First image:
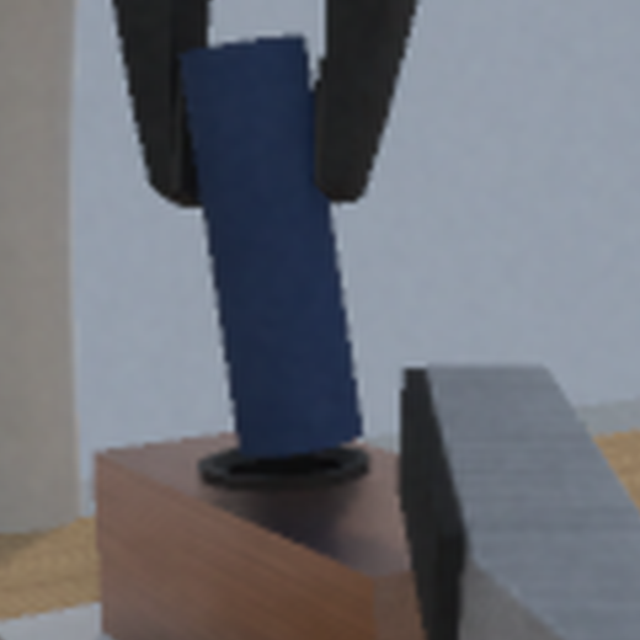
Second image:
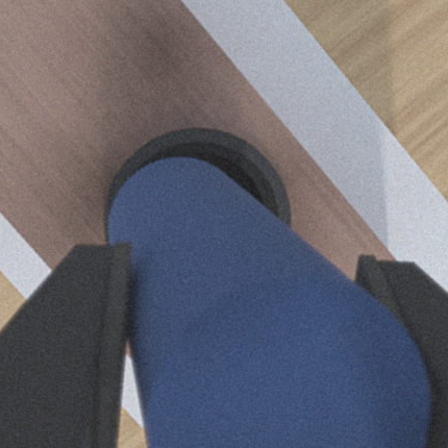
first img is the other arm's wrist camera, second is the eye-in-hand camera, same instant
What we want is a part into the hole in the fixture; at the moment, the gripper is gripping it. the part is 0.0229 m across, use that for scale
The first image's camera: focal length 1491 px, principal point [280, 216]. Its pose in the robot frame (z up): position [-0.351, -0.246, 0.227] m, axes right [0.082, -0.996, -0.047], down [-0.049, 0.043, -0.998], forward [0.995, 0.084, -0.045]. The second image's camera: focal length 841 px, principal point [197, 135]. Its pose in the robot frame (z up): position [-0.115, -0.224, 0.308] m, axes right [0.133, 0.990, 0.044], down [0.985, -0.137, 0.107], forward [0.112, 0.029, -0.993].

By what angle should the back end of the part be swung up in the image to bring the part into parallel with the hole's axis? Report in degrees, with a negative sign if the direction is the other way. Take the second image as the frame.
-0.2
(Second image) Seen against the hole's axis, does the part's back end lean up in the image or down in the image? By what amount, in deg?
0.2° up
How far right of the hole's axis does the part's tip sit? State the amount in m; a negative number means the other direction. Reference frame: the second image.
-0.0032
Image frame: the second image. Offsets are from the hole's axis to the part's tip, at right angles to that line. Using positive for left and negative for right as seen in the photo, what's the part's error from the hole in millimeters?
+3.2 mm
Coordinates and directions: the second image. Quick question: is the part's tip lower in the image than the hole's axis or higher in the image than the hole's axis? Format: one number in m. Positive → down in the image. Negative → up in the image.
0.0000
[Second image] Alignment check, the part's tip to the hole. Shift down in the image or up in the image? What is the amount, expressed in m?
0.0000 m
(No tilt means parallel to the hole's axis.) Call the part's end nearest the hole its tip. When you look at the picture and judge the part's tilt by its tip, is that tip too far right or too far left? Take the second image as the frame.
The tip is too far left.
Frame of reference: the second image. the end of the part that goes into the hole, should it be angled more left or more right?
right
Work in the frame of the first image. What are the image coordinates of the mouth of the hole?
[284, 459]
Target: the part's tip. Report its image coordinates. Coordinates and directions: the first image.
[301, 441]
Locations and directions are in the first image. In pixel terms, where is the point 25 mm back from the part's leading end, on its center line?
[280, 304]
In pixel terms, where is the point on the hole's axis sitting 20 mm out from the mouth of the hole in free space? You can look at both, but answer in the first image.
[279, 349]
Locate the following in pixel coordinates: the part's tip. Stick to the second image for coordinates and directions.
[178, 226]
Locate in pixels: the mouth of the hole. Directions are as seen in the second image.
[197, 222]
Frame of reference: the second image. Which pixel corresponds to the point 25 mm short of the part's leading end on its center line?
[202, 266]
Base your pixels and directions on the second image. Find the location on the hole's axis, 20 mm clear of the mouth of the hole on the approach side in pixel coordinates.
[204, 252]
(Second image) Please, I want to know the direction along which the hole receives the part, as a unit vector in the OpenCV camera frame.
[-0.04, -0.11, 0.99]
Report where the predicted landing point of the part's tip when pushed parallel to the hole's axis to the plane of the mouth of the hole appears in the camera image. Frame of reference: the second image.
[178, 222]
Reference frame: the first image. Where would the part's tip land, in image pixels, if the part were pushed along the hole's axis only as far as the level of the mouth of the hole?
[302, 459]
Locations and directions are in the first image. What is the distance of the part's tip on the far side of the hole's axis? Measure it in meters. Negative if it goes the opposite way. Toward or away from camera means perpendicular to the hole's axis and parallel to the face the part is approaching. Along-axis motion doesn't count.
-0.0007
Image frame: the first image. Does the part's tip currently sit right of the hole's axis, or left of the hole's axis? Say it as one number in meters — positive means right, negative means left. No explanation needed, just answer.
0.0031
